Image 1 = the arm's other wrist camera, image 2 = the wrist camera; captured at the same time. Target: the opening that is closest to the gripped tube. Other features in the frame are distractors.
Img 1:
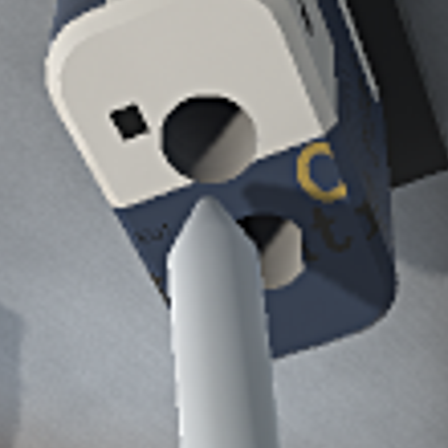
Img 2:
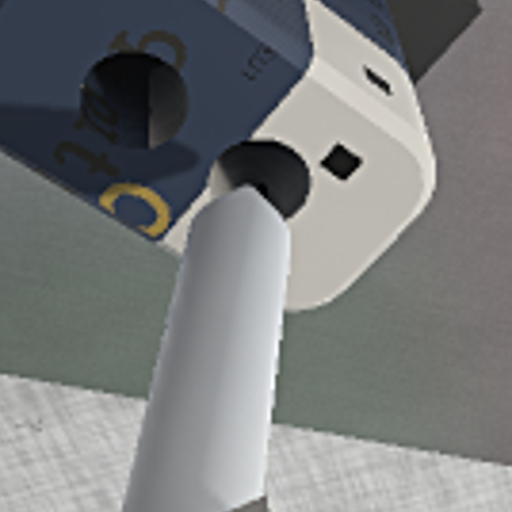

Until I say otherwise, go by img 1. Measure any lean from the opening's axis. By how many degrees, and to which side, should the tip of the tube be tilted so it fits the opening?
5° to the right

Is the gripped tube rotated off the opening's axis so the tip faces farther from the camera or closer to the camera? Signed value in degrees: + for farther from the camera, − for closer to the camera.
-6

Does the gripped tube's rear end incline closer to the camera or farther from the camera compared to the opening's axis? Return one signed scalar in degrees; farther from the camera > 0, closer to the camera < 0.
6

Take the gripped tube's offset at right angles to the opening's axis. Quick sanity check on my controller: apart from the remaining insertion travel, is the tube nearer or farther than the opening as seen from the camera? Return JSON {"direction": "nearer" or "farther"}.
{"direction": "farther"}

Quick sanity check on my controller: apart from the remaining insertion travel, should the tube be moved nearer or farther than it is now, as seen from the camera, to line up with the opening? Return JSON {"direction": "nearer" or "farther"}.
{"direction": "nearer"}

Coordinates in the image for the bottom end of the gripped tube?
(208,205)

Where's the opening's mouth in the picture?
(208,140)

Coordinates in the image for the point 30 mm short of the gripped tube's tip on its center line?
(226,394)

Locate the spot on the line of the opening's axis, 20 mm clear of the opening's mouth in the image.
(204,241)

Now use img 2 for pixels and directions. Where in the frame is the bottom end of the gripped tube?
(247,196)

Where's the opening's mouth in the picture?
(260,184)

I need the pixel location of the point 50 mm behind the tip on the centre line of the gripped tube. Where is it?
(193,498)

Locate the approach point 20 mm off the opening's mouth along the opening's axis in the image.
(270,284)

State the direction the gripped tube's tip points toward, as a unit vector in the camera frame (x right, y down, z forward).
[0.01, -0.60, 0.80]

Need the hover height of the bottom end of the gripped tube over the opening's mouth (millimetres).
7.9 mm

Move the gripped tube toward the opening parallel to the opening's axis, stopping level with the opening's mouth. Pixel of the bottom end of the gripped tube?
(244,160)

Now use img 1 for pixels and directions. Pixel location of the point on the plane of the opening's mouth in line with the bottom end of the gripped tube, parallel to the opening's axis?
(209,167)

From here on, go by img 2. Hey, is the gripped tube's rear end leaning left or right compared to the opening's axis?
left
